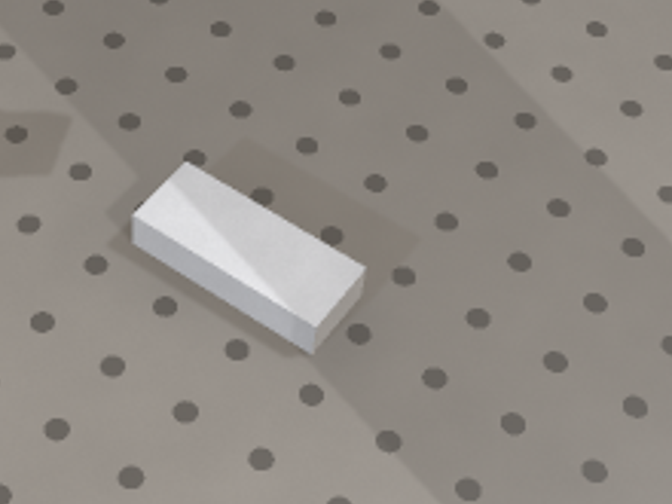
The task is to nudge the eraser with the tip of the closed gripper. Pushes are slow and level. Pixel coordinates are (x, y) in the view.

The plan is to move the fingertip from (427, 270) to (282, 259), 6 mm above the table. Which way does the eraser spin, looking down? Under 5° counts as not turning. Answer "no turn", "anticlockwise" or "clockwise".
clockwise
